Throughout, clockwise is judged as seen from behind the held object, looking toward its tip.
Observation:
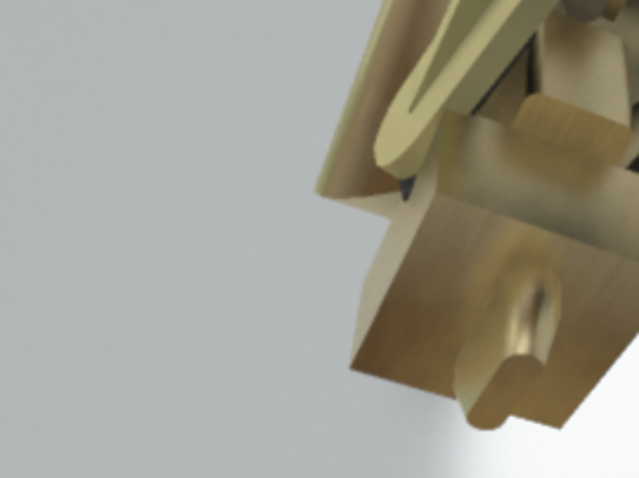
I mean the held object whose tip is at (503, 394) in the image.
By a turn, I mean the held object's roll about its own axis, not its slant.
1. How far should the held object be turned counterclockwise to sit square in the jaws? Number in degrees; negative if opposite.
16
